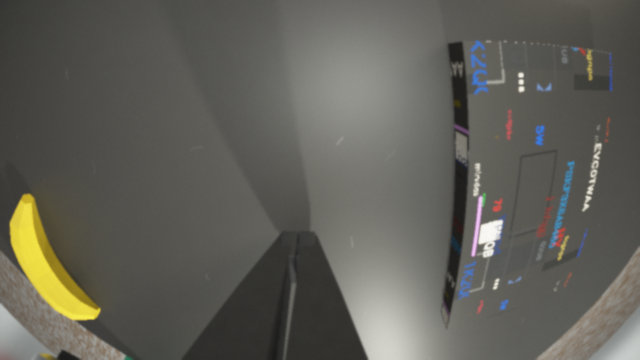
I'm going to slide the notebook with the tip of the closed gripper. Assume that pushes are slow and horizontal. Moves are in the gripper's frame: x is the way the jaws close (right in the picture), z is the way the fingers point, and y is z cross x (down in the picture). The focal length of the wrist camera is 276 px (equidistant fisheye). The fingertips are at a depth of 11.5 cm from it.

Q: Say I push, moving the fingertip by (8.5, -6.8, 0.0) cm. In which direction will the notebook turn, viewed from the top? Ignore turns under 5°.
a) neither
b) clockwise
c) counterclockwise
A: b

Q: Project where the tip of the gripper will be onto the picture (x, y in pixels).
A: (510, 94)

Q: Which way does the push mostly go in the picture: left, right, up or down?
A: right
